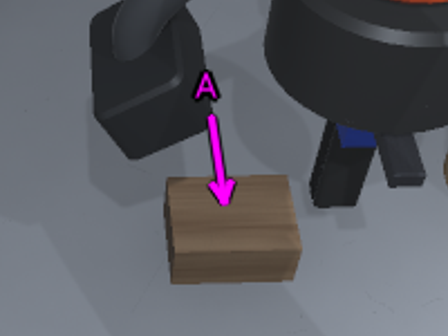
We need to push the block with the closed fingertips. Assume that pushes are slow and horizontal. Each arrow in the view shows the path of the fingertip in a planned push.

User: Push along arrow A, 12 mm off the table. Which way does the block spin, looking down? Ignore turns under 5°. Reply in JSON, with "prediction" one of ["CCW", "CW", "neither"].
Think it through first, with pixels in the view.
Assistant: The push goes from (211, 117) to (224, 201).
In the view, it goes mostly down.
The center of mass is at (229, 229).
The push's line passes through the center of mass.
Pushing down, through the center of mass, slides it with almost no turn.
Answer: {"prediction": "neither"}
